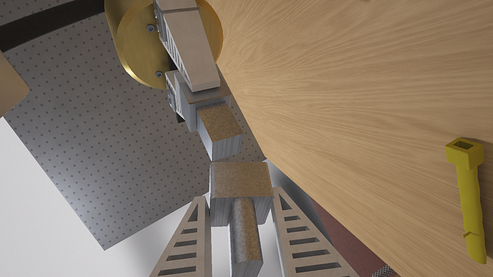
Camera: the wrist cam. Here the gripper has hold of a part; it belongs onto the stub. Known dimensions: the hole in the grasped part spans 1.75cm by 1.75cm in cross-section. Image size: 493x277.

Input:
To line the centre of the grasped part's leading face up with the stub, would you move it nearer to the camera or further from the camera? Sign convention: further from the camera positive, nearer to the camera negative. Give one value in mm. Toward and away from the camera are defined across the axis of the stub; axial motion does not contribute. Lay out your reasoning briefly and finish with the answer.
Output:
Leading end at [236, 178], stub at [227, 147]
Gap along the axis ≈ 17.1 mm
Pushed straight on, it lands at [223, 150]
Its miss has a component of 0.3 px further from the camera
Scale that way ≈ 1.04 px/mm
Offset = 0.3 / 1.04 = 0.3 mm
Final answer: -0.3
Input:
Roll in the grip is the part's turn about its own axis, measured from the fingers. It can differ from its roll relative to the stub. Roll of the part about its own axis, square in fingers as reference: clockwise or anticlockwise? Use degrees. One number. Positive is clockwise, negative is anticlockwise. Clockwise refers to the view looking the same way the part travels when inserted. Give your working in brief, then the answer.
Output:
Across its leading end, its midline runs from [209, 178] to [263, 177]
Square in the fingers, that would run from [209, 181] to [263, 175]
So it's rolled about 10° clockwise
Final answer: 10
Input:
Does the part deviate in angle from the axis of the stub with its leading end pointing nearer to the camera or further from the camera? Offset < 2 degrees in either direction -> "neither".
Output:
further
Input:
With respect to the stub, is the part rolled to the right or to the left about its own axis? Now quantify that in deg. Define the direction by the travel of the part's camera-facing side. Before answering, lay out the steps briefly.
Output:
Across its leading end, its midline runs from [209, 178] to [263, 177]
Matched to the stub, that would run from [209, 179] to [263, 177]
So it's rolled about 1° to the right
Final answer: right, 1 degree
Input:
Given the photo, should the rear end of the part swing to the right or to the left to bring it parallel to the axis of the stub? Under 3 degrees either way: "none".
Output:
right
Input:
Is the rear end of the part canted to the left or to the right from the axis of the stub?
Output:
left
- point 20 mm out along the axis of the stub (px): [244, 180]
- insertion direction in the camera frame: [-0.42, -0.75, 0.51]
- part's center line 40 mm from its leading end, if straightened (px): [278, 262]
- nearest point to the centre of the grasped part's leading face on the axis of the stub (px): [241, 175]
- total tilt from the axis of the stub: 20 degrees
